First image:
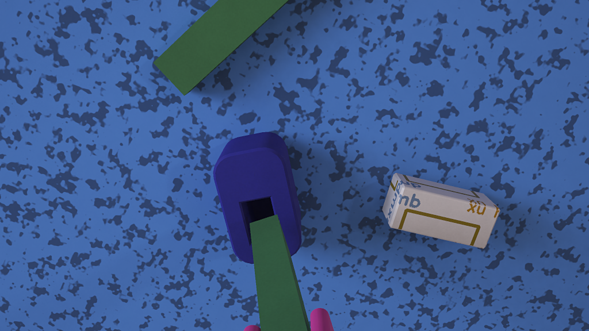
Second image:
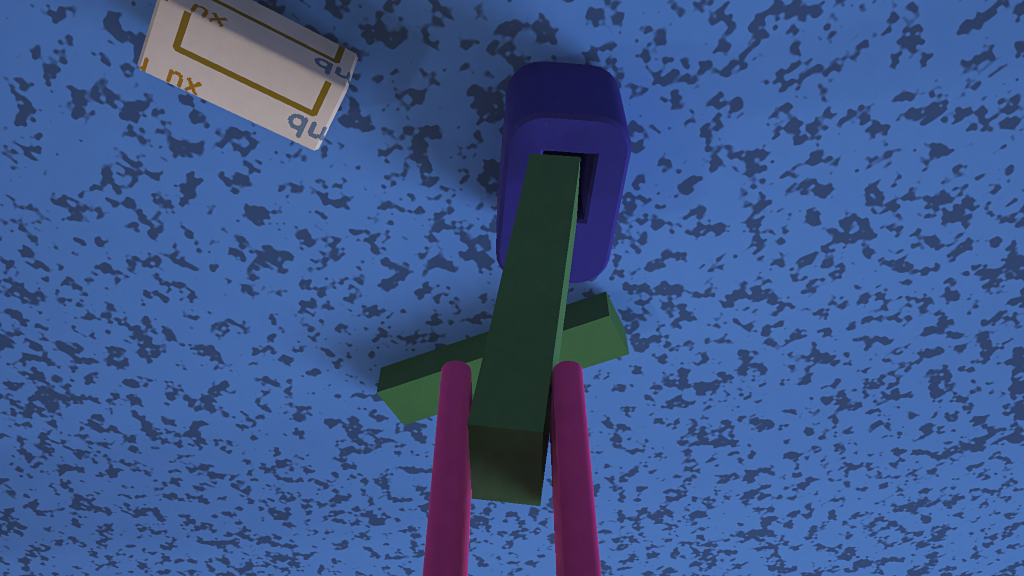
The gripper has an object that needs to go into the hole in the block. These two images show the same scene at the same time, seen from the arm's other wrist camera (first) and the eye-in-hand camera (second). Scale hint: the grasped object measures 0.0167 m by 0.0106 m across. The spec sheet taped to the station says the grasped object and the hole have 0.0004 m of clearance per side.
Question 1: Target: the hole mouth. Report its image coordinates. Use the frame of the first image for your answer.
(260, 221)
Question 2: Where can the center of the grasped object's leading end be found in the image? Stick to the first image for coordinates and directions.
(270, 238)
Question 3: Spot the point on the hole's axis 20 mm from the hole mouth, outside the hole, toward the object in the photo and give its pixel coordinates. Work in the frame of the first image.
(256, 245)
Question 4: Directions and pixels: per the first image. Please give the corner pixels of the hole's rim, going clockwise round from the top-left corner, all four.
(240, 203), (270, 197), (279, 239), (251, 244)
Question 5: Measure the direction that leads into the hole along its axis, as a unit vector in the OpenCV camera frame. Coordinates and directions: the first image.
[0.00, -0.30, 0.95]
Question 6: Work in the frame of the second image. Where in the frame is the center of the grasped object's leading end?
(553, 189)
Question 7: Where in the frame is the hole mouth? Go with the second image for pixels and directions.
(564, 187)
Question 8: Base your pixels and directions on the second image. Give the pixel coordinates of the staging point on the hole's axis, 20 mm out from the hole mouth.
(569, 240)
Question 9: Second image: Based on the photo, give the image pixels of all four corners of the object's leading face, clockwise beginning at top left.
(529, 153), (580, 156), (576, 223), (528, 219)
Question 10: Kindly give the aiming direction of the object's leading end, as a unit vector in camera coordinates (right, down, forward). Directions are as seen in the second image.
[0.13, -0.62, 0.77]
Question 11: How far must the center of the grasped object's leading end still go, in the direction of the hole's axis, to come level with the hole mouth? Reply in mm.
8 mm
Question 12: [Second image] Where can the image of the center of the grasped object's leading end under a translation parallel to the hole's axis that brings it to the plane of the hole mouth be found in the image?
(552, 170)
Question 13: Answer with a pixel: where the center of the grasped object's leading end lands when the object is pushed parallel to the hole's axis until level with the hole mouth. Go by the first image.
(271, 229)
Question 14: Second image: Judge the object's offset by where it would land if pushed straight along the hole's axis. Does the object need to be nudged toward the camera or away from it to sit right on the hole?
Away from it
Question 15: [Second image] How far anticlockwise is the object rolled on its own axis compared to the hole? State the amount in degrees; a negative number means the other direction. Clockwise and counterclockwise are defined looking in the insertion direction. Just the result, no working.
4.8
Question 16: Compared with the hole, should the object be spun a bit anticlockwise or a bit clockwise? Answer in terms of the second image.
clockwise
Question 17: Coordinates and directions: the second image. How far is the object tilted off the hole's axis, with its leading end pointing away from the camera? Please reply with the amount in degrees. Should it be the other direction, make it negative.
1.7
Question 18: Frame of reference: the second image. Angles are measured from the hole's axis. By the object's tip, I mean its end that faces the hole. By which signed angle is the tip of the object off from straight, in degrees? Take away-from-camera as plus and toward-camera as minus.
+1.7°
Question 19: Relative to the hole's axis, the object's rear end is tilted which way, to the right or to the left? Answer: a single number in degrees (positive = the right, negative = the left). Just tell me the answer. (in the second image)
-7.5
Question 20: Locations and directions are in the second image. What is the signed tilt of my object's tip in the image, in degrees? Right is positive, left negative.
7.5°
